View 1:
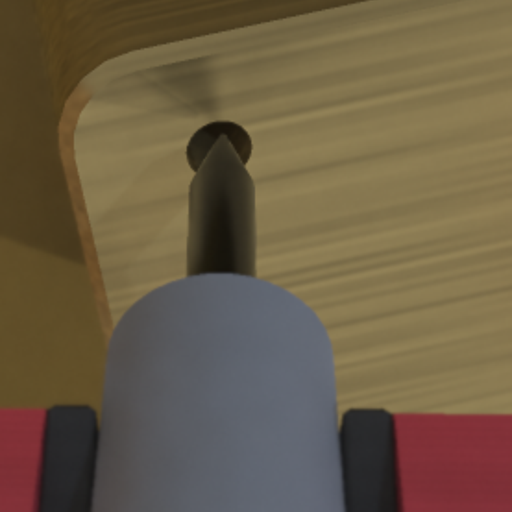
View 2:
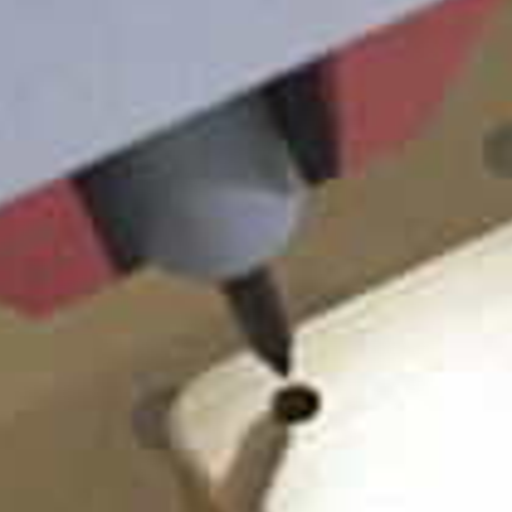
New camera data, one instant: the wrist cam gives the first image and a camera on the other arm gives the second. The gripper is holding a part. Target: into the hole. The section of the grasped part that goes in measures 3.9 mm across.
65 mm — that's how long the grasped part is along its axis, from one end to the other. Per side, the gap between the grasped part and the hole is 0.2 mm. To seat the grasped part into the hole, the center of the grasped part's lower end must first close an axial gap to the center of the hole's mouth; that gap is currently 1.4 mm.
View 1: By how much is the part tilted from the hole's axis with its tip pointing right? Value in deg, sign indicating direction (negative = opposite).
+10

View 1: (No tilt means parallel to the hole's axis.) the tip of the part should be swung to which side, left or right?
left

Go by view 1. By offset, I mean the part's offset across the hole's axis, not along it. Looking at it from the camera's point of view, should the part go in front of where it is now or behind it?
behind

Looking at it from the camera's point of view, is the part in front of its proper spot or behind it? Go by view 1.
front
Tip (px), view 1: [222, 138]
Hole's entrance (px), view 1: [219, 150]
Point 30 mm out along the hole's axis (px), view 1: [325, 473]
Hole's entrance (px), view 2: [296, 403]
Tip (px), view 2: [286, 377]
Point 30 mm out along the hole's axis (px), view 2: [273, 138]
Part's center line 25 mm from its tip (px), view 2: [206, 185]
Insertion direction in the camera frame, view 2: [-0.01, 0.53, 0.84]
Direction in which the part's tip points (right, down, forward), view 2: [0.16, 0.46, 0.88]
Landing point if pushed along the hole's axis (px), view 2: [287, 388]
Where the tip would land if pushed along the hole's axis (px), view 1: [219, 126]

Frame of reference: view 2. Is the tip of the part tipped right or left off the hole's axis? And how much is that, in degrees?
Right, 10 degrees
